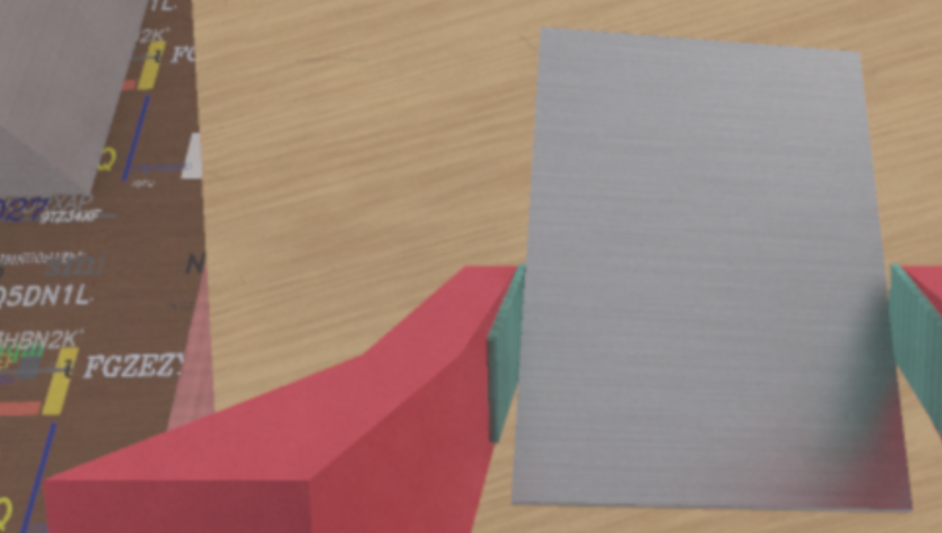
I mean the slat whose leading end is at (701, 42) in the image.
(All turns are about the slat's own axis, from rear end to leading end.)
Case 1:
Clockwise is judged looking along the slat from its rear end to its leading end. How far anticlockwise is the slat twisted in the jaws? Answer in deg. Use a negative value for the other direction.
-8
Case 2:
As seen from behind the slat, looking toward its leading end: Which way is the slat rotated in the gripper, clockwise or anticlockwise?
Clockwise
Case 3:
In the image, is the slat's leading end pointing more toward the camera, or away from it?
Away
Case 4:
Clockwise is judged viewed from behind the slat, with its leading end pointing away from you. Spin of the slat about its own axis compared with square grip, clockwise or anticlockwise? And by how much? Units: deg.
8° clockwise
